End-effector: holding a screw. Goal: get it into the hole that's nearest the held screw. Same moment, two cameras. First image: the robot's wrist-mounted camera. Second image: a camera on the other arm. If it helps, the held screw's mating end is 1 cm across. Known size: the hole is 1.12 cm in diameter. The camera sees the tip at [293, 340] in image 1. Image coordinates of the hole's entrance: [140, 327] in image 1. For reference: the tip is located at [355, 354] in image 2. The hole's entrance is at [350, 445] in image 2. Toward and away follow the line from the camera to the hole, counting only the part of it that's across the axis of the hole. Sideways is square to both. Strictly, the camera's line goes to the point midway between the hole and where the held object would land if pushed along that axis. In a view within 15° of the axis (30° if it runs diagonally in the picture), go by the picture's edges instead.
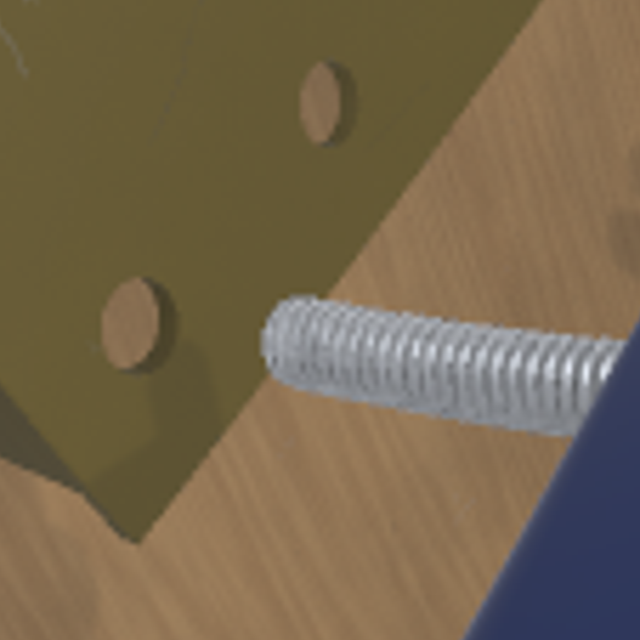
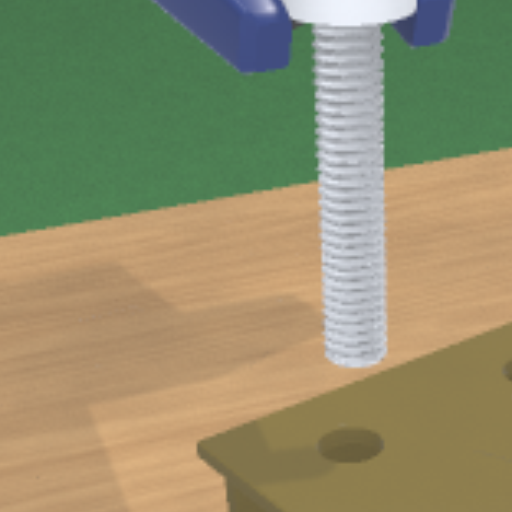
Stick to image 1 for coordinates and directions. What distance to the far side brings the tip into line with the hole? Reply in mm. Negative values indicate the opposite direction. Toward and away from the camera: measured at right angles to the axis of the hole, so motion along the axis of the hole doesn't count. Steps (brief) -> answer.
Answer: Image 1: tip at [293, 340], hole at [140, 327]
Image 2: tip at [355, 354], hole at [350, 445]
Let g be the gap along the axis, d the offset away from image 1's camera, and s the offset downward in image 1
s ≈ -2.8 mm
In image 1 it looks 15.0 mm out along the axis: 0.68 g + 0.73 d + 0.01 s = 15.0
In image 2 it looks 14.2 mm out along the axis: 0.85 g - 0.48 d + 0.2 s = 14.2
Solving: g = 19.0 mm, d = 2.9 mm
So: -2.9
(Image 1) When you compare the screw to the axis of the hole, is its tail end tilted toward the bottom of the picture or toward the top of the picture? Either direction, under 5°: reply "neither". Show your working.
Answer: Tip at [293, 340]
30 mm back along its center line: [549, 383]
If it were straight, that would be at [549, 389]
The difference has a component of 5.6 px toward the top of the picture
At about 10.51 px/mm, that's 5.6 / 10.51 = 0.5 mm
Its tail end leans asin(0.5 / 30) = 1° that way, so its tip points toward the bottom of the picture
So: neither
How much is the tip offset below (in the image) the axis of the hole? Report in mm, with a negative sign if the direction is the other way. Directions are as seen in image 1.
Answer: -2.8
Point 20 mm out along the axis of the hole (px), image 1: [278, 364]
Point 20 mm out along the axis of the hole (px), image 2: [345, 337]
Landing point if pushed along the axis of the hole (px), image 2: [360, 456]
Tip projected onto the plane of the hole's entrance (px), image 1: [164, 308]
